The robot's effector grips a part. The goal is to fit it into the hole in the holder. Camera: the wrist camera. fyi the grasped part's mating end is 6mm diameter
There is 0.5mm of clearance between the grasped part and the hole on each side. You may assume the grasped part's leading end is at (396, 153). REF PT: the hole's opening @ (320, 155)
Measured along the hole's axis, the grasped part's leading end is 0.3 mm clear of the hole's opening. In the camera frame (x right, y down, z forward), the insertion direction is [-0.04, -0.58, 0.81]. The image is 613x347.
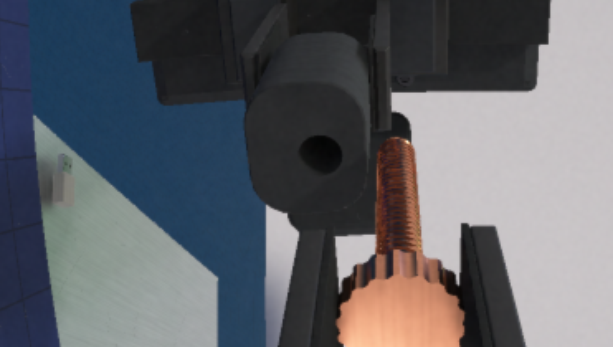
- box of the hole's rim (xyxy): [298, 135, 342, 175]
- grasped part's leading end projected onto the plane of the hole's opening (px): (396, 152)
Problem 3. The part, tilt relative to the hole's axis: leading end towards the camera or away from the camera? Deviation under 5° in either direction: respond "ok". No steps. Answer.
ok
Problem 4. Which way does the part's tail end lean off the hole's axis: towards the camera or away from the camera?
away
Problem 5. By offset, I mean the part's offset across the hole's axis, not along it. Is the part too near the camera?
Yes
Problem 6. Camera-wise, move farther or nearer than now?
Farther
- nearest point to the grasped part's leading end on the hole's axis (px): (320, 156)
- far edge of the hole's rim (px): (319, 175)
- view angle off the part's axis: 27°
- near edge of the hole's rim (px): (321, 135)
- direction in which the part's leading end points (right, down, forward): [-0.04, -0.63, 0.78]
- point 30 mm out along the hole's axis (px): (301, 256)
